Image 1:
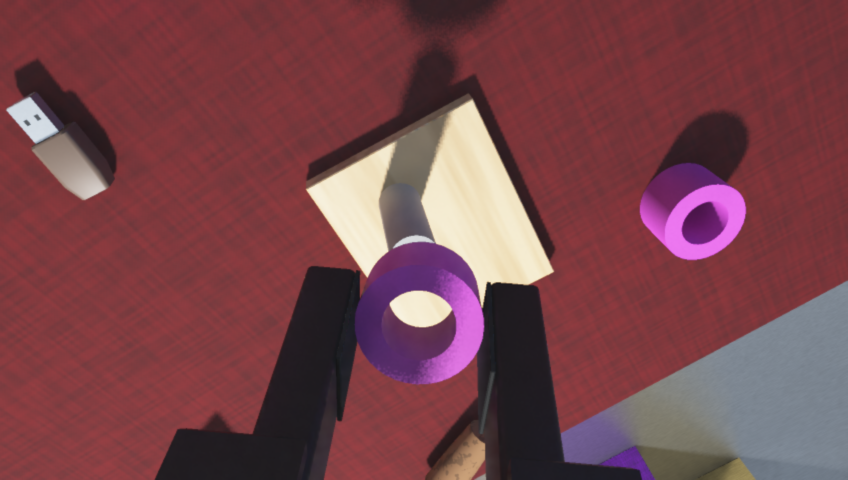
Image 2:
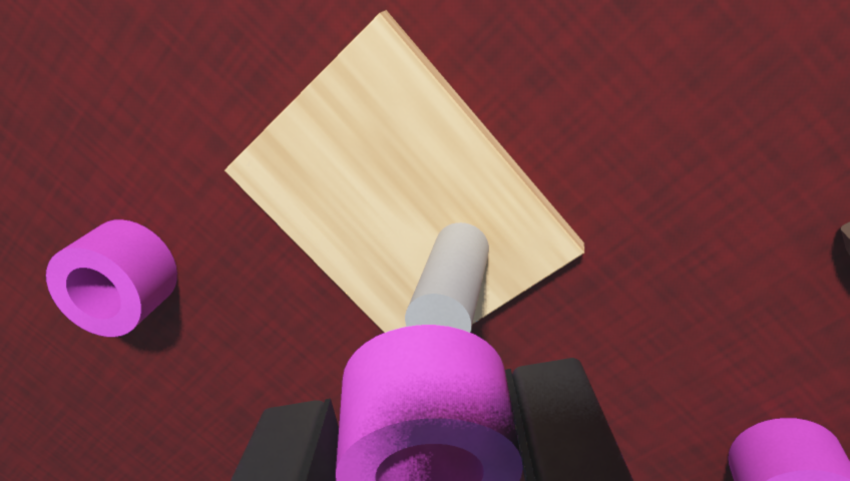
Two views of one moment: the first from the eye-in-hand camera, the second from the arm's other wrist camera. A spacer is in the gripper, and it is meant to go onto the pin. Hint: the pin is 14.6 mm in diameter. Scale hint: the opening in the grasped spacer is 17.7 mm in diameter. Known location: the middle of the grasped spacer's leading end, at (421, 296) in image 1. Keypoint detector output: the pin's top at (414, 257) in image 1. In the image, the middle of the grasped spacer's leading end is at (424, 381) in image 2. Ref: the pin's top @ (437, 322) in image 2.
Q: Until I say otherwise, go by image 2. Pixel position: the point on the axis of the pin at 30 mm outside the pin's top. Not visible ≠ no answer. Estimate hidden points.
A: (407, 418)
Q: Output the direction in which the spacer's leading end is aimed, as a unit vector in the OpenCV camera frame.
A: [-0.05, -0.61, 0.79]
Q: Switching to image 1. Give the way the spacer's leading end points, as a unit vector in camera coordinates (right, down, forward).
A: [0.03, -0.27, 0.96]
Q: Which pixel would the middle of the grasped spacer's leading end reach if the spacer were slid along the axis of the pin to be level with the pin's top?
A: (411, 257)
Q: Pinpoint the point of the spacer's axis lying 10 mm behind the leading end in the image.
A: (420, 310)
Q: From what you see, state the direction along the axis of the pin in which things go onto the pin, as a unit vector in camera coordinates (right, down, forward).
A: [-0.16, -0.49, 0.85]
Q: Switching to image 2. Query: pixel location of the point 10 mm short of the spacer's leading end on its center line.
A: (426, 425)
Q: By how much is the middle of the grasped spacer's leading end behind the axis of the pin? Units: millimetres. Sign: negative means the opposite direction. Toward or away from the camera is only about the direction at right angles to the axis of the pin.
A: -0.4
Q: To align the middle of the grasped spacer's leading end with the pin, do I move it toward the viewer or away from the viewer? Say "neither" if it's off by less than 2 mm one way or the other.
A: neither
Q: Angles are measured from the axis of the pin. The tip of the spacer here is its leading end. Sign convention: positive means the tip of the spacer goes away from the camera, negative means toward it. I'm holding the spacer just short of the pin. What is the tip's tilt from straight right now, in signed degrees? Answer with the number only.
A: -7
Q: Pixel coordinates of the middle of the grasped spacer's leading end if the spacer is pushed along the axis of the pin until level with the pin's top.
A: (442, 322)
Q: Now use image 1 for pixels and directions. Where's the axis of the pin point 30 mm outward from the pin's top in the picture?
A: (431, 319)
